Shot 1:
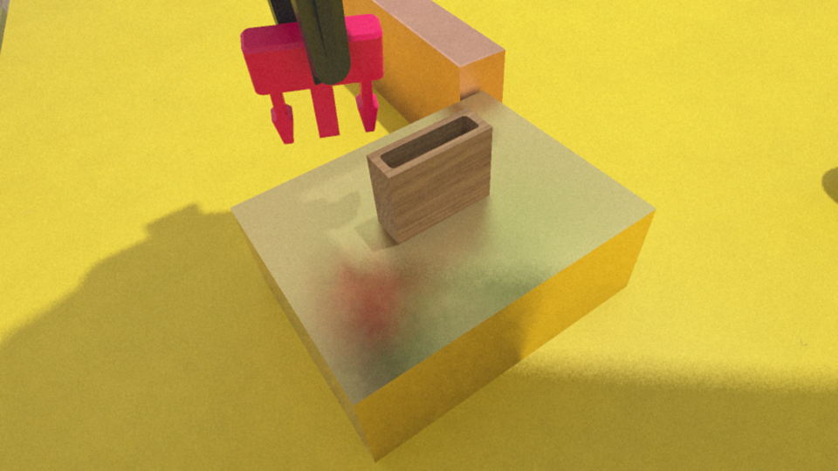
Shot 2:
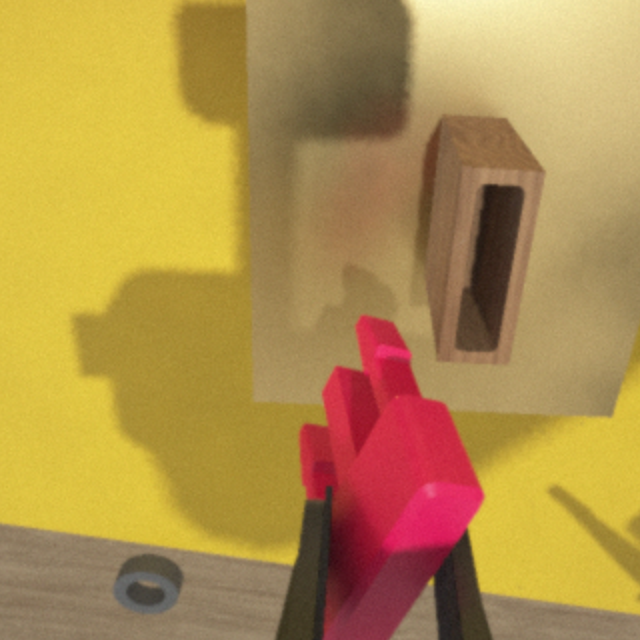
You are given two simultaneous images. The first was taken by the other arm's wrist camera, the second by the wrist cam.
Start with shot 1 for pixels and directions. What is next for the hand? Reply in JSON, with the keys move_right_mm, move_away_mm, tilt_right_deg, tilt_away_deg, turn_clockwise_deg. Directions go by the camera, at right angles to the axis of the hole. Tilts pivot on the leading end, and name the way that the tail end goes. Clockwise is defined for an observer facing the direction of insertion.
{"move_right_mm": 30.6, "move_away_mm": -10.8, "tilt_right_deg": -4, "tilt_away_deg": 12, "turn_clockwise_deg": -22}
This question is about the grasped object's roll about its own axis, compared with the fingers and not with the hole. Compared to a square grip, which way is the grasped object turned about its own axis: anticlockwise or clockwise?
clockwise
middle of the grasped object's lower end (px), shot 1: [328, 129]
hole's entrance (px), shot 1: [430, 140]
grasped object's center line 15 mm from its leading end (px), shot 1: [322, 94]
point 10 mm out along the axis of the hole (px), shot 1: [428, 113]
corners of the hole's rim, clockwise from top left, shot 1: [378, 156], [465, 114], [480, 126], [392, 169]
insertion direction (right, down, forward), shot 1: [0.07, 0.66, 0.74]
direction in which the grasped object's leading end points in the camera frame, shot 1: [-0.03, 0.51, 0.86]
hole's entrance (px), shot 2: [487, 273]
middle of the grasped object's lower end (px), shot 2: [345, 380]
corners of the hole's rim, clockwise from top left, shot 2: [477, 183], [526, 186], [496, 352], [453, 350]
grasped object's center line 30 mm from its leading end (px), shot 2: [382, 538]
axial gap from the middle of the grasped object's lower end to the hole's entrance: 1.6 mm
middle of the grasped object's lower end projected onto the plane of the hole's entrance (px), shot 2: [345, 374]
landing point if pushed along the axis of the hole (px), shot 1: [329, 133]
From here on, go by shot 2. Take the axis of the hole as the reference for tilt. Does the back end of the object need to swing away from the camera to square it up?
No
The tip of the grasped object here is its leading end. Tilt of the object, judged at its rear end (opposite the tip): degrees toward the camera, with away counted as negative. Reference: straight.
-3.8°
